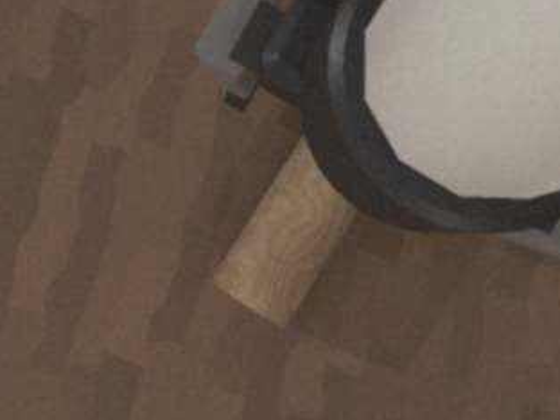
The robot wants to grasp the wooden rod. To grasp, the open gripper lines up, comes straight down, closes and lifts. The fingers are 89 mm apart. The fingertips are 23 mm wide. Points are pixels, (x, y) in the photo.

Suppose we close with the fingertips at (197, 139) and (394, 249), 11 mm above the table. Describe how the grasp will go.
It's held firmly, and lifts cleanly.
